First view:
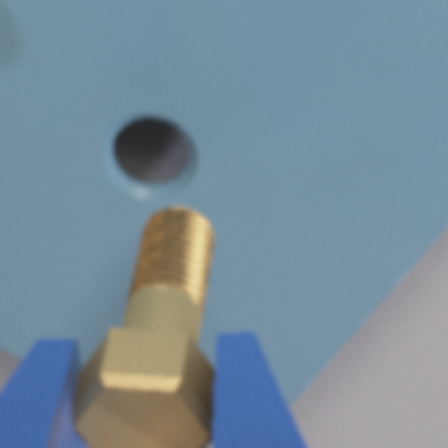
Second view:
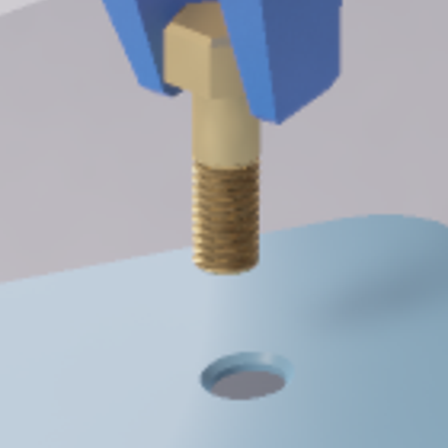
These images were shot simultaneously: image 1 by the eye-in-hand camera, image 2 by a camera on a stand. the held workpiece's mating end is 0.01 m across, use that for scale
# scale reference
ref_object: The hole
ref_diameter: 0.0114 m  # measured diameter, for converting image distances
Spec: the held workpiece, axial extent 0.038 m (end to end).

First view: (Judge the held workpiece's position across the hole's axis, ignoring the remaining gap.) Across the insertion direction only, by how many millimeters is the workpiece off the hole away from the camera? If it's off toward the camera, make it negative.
+2.3 mm

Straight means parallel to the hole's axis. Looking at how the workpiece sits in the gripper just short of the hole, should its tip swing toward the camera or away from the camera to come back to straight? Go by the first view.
Its tip should swing 6° away from the camera.

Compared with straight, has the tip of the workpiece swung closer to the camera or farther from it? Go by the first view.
closer

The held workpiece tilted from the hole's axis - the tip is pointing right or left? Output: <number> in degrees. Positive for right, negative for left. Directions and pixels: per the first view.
1

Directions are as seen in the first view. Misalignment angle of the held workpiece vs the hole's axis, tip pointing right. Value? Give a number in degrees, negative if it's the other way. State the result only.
1
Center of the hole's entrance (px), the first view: (149, 157)
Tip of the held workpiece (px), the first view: (179, 234)
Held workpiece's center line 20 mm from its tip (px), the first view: (161, 328)
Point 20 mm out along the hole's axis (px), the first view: (136, 227)
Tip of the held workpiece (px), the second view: (226, 262)
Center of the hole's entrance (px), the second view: (247, 375)
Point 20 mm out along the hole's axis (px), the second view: (234, 256)
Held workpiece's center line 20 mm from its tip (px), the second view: (226, 137)
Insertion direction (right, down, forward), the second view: [0.01, 0.88, 0.48]
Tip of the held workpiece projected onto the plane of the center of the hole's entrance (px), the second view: (236, 355)
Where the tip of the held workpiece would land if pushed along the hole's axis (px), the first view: (187, 178)
